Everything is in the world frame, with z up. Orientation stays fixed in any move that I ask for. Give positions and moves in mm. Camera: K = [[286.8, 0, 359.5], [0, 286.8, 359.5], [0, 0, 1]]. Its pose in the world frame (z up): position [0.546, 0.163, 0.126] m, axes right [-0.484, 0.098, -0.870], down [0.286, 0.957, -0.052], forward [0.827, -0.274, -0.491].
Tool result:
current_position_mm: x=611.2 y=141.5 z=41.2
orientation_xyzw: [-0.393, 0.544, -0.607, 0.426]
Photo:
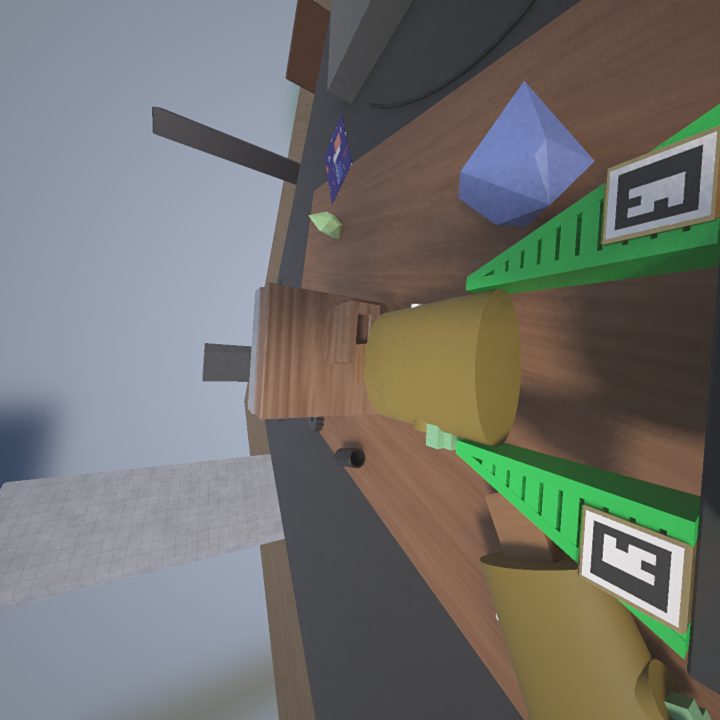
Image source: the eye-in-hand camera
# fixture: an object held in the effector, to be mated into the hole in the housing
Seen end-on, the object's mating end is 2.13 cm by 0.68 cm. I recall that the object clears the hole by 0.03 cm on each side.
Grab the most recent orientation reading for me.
[-0.393, 0.544, -0.607, 0.426]
